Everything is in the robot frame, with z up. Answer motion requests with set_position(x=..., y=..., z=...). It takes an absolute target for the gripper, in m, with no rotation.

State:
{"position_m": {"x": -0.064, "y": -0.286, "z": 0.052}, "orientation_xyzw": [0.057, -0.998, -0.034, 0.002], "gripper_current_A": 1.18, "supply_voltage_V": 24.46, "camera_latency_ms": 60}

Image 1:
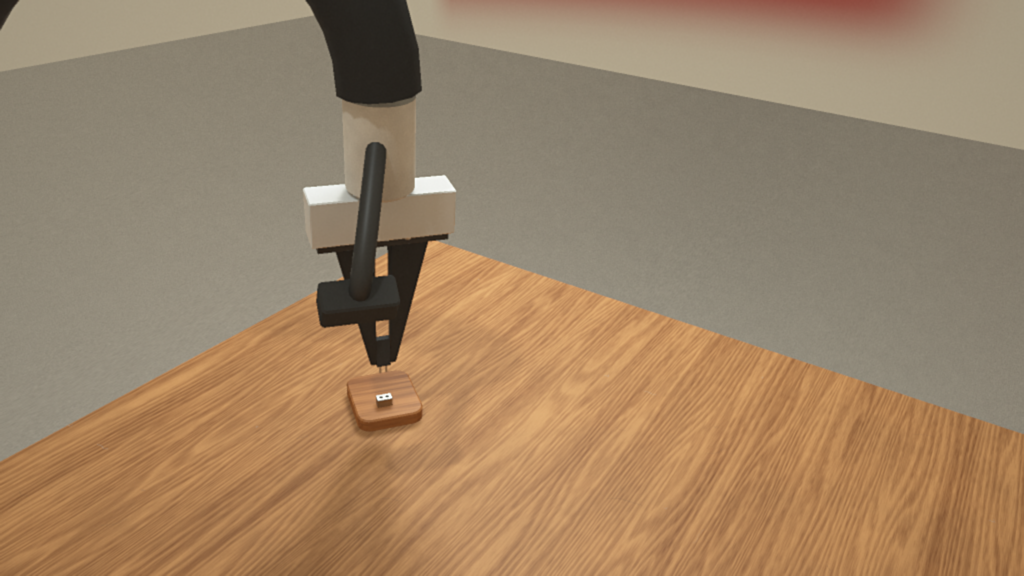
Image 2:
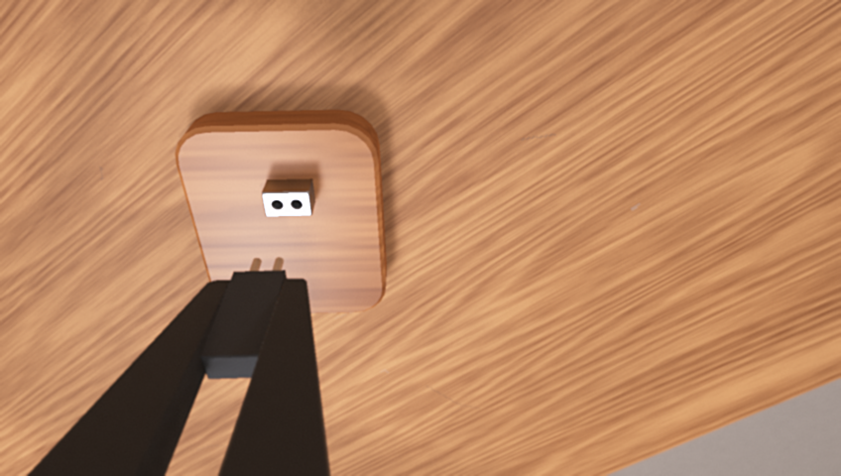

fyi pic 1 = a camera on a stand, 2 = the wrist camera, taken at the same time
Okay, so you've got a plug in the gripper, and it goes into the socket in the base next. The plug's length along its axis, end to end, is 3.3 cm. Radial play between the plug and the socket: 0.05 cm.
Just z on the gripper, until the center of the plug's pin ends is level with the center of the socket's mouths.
set_position(x=-0.064, y=-0.286, z=0.027)
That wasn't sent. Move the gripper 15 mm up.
set_position(x=-0.064, y=-0.286, z=0.067)
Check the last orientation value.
[0.057, -0.998, -0.034, 0.002]
